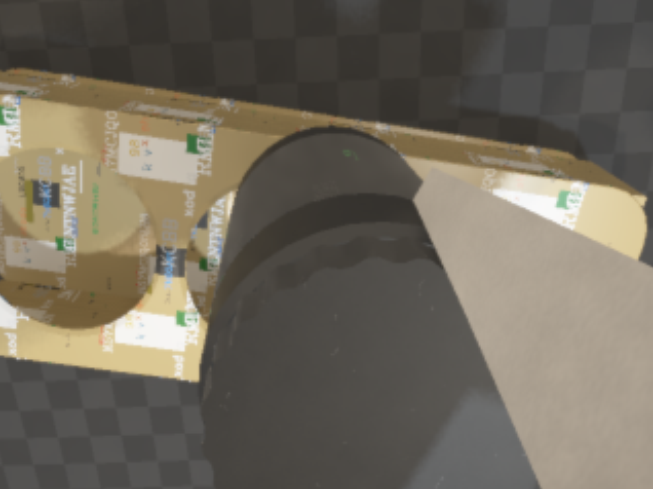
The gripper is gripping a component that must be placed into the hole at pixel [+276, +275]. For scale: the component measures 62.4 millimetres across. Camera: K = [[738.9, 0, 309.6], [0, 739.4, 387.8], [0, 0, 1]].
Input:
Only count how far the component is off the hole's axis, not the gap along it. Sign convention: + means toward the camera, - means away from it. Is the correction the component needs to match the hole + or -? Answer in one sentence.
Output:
The correction is -.
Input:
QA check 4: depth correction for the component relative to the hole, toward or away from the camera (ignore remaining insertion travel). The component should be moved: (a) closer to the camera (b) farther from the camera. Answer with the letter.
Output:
b
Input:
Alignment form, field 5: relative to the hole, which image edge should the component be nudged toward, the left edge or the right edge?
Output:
Left edge
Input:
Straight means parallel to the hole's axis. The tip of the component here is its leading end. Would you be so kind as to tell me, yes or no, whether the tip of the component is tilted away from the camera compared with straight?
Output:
Yes
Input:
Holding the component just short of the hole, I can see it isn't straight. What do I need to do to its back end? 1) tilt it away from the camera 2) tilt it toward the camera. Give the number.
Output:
1
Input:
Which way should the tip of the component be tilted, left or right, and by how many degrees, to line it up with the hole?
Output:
Right, 3.2 degrees
